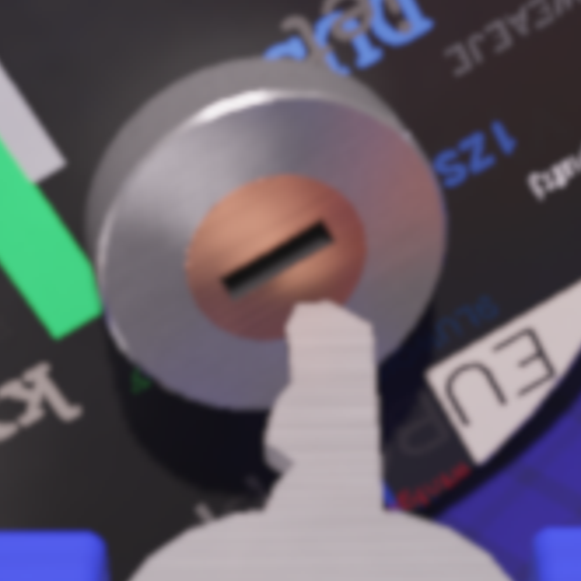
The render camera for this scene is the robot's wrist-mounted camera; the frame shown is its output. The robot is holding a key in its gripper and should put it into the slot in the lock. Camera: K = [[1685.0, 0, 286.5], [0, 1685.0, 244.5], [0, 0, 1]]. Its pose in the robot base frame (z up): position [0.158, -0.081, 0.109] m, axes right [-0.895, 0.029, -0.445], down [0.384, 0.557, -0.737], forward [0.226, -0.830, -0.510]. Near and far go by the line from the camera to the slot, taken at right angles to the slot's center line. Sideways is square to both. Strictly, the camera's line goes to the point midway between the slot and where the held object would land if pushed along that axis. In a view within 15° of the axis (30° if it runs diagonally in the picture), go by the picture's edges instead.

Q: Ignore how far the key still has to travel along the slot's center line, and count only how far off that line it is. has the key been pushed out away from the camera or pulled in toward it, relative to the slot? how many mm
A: pushed out away from the camera, 4.7 mm
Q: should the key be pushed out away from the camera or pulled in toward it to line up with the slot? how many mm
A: pulled in toward the camera, 4.7 mm
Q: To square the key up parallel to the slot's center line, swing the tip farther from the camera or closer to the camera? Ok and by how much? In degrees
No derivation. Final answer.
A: farther, 0.8°
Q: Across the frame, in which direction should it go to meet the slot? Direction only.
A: left
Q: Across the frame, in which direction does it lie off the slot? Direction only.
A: right
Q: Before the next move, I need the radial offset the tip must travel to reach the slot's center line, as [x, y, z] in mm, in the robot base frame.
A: [0.4, 0.1, 4.7]
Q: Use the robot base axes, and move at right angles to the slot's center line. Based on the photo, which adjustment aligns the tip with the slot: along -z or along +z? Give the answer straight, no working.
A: +z
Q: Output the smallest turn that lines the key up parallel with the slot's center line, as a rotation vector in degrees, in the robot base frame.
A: [0, 0, 16]
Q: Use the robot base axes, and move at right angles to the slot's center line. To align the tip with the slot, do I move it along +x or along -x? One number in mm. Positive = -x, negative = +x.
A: -0.4
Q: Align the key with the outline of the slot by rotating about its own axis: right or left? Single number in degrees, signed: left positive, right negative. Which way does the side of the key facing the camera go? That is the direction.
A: 25.2
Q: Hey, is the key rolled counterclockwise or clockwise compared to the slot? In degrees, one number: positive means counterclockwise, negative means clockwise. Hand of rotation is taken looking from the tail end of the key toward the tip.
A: -25.2
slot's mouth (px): x=277, y=259
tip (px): x=314, y=313
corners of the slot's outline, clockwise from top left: x=217, y=277, x=321, y=216, x=336, y=242, x=233, y=302
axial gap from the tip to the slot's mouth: 2.2 mm
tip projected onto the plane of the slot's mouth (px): x=307, y=299
